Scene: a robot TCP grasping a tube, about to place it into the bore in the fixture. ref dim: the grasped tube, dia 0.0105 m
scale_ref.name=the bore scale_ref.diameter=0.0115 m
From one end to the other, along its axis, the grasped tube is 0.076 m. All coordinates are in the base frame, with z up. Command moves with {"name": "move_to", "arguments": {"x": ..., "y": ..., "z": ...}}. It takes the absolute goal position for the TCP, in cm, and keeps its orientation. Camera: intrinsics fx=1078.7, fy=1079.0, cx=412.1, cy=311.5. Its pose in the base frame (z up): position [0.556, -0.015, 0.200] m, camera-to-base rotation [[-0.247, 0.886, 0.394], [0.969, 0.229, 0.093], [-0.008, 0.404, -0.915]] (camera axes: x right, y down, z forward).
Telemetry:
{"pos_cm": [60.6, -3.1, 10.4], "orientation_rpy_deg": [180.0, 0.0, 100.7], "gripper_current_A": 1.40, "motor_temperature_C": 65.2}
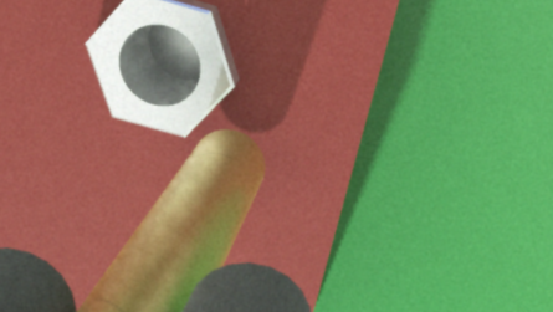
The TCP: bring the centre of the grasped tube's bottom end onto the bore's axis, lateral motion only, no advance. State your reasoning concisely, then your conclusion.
Now at [60.6, -3.1, 10.4]
Move by [-1.1, -1.2, 0.0]
x: 60.6 - 1.1 = 59.5
y: -3.1 - 1.2 = -4.3
z: 10.4 + 0.0 = 10.4
=> {"name": "move_to", "arguments": {"x": 59.5, "y": -4.3, "z": 10.4}}
